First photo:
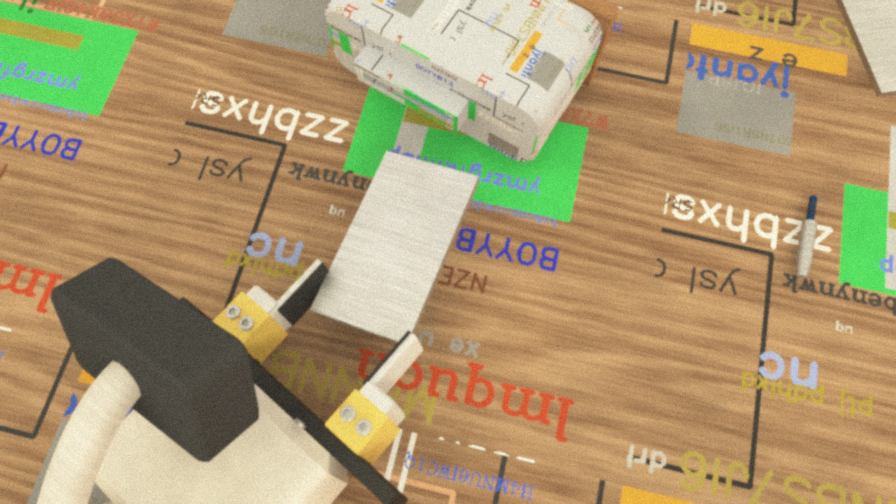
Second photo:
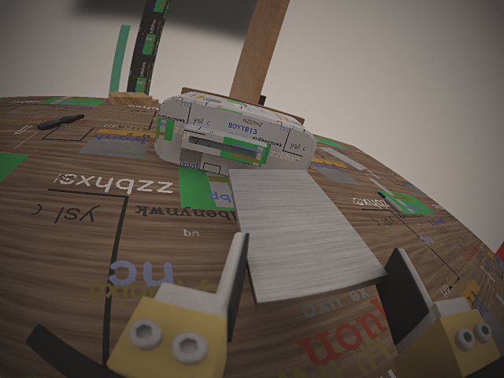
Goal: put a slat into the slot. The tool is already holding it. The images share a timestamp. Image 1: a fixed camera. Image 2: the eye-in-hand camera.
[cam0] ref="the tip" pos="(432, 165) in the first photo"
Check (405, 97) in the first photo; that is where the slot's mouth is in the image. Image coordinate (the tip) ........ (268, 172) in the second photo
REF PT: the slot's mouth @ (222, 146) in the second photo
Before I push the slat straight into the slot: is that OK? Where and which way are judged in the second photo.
Not yet. Swing the slat's back end 9 deg left and 2 deg toward the camera, pivoting on its tip. Turn it 11 deg clockwise, as seen from its back end. Shift the slat 27.4 mm left and 7.1 mm toward the camera. Then push it straight in.

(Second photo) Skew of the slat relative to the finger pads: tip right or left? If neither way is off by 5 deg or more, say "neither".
Left

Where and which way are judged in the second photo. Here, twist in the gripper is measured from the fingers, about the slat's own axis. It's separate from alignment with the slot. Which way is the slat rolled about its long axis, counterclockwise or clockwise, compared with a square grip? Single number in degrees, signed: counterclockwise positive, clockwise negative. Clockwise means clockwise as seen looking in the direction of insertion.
-1
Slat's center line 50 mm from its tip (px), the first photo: (387, 265)
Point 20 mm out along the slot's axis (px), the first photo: (381, 130)
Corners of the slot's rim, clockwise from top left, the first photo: (363, 72), (447, 117), (447, 123), (364, 78)
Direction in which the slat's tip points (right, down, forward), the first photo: [0.37, -0.87, 0.31]
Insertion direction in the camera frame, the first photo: [0.52, -0.81, 0.29]
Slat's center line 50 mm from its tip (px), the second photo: (299, 230)
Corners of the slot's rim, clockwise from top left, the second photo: (189, 135), (258, 152), (256, 158), (188, 142)
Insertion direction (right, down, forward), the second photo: [-0.02, -0.47, 0.88]
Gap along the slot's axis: 22.3 mm
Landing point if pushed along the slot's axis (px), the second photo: (265, 158)
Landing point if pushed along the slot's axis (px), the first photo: (458, 127)

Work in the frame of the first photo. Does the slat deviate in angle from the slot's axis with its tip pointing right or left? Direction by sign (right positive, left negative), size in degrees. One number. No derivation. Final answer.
-9

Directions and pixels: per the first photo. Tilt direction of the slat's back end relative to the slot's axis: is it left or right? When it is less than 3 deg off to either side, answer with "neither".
Right
